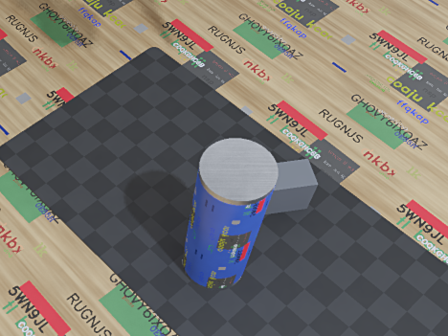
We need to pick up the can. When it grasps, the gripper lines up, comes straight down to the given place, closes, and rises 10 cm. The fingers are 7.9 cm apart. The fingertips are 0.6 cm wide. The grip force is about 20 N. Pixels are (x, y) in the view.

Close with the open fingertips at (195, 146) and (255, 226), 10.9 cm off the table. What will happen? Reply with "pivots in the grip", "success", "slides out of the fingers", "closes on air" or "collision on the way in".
success
